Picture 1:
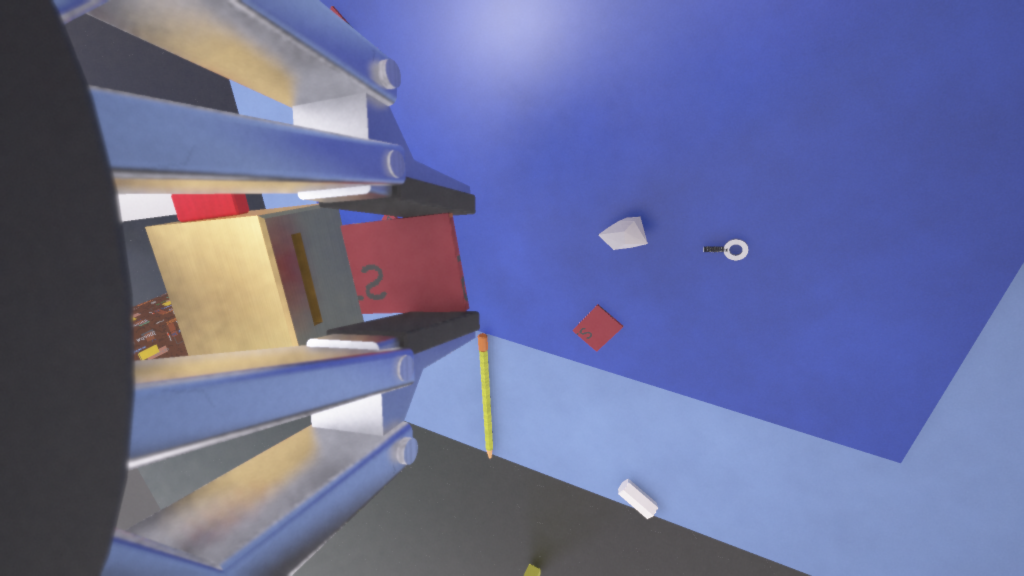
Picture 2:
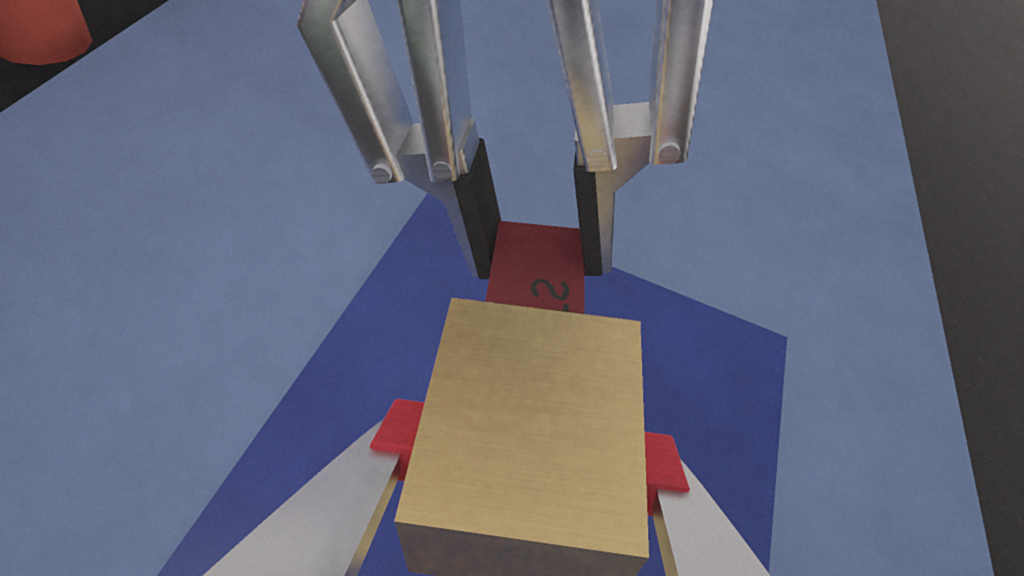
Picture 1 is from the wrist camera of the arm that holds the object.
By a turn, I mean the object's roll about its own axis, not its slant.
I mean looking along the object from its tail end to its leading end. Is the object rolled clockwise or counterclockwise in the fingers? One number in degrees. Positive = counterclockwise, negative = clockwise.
13
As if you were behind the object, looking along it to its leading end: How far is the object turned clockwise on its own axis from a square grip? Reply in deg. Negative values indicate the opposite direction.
-13
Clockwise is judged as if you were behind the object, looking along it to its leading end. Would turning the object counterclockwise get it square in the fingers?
no
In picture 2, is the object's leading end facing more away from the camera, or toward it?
toward
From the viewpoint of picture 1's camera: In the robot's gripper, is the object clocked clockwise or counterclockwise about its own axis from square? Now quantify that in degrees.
counterclockwise, 13°
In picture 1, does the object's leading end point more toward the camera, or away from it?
away
